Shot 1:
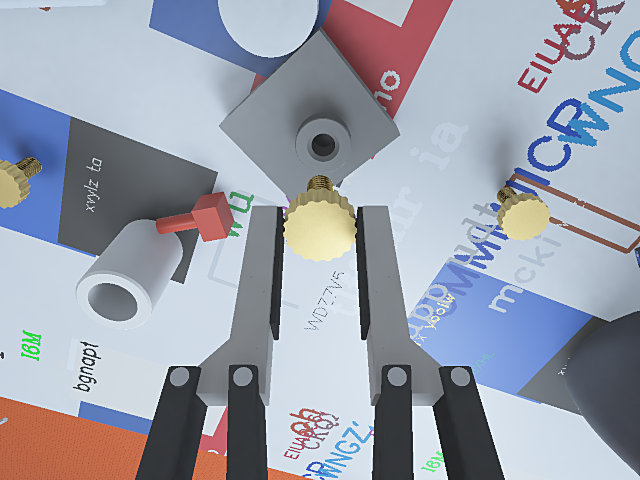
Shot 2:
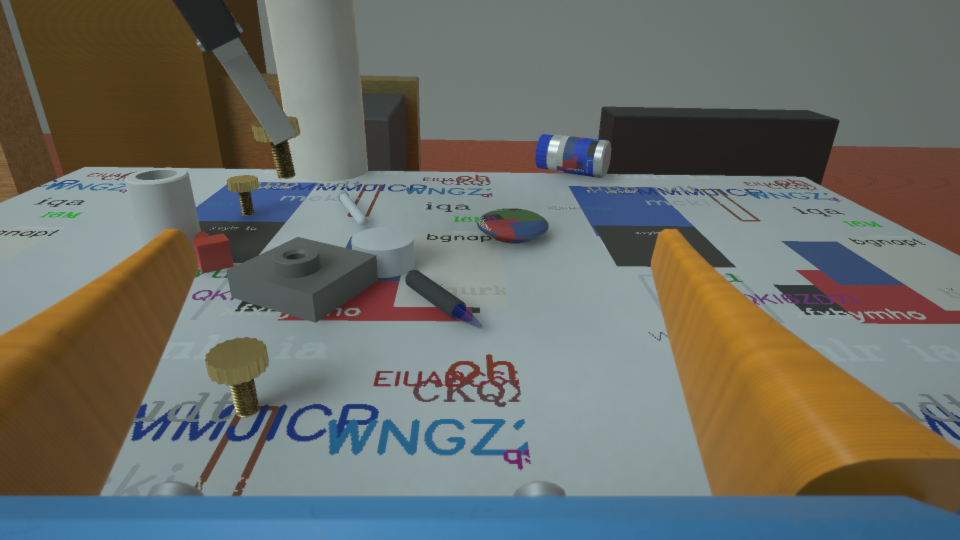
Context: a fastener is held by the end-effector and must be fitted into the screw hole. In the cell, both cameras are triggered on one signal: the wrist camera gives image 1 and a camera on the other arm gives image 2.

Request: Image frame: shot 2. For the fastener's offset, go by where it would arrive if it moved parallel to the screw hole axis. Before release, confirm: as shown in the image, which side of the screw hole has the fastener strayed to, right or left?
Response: Right
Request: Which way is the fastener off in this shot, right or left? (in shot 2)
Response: It's off to the right.
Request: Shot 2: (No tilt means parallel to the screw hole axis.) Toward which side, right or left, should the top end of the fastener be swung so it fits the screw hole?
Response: right
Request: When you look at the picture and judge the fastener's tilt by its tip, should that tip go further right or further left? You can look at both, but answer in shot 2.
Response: The tip should go further left.
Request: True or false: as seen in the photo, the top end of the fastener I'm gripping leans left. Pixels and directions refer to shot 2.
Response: True
